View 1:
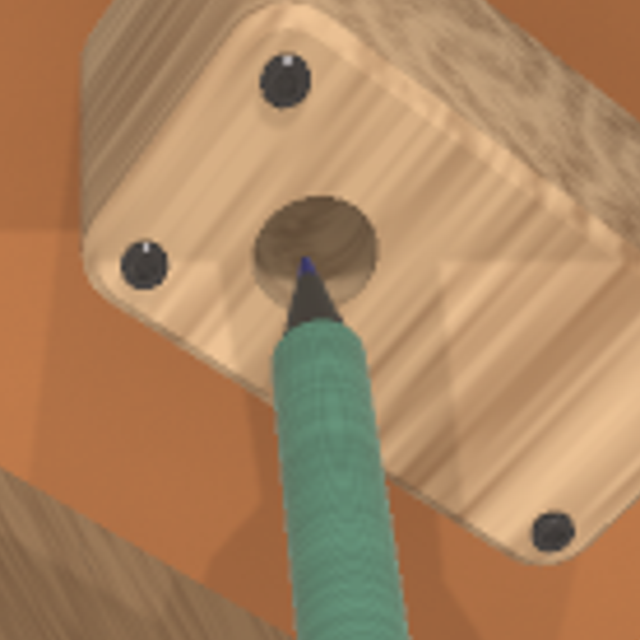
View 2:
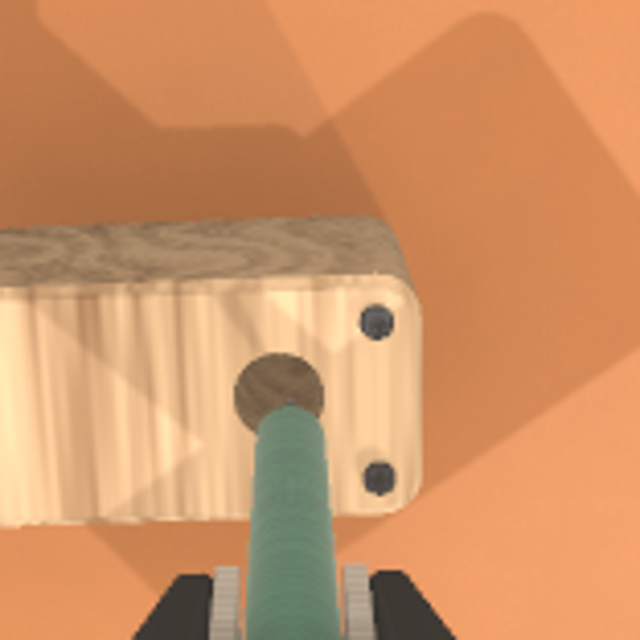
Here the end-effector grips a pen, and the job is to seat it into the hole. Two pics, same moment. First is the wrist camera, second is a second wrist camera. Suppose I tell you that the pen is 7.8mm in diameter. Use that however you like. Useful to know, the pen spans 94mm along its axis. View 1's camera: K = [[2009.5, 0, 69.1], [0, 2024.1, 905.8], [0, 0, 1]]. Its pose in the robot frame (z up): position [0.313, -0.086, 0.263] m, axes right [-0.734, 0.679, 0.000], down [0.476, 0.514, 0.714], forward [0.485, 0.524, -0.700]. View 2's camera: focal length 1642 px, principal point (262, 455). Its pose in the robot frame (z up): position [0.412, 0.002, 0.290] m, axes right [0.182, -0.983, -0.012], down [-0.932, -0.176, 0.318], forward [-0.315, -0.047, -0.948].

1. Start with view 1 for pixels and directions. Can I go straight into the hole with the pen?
Yes. It's lined up and straight, so guide it straight in.
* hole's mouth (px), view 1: (314, 256)
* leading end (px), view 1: (305, 259)
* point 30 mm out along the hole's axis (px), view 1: (347, 445)
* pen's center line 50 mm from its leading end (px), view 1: (351, 627)
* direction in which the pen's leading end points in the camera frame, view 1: [0.02, -0.73, 0.68]
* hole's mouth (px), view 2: (279, 396)
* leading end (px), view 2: (290, 402)
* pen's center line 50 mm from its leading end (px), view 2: (291, 543)
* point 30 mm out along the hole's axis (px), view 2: (278, 478)
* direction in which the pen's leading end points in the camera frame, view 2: [0.01, -0.29, 0.96]
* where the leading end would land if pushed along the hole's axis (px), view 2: (290, 396)
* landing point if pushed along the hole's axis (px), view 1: (303, 247)

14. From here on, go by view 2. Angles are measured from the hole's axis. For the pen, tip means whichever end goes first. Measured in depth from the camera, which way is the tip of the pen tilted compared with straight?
Away from the camera

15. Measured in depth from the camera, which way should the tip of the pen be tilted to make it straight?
Toward the camera

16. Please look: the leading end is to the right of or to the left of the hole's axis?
right

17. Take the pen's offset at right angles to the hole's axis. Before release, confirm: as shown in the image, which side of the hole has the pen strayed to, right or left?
Right
